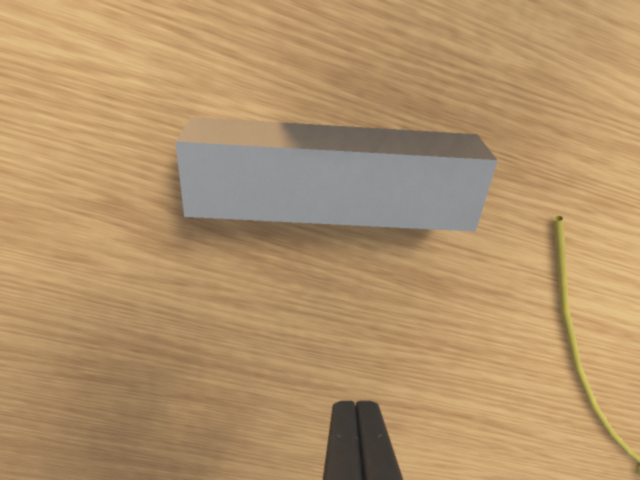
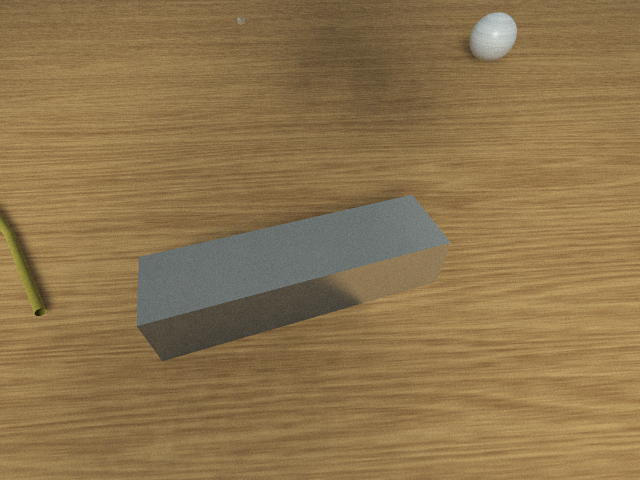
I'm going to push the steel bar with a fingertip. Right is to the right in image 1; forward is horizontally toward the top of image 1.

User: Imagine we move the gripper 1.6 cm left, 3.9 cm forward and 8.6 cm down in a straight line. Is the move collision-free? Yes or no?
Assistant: Yes
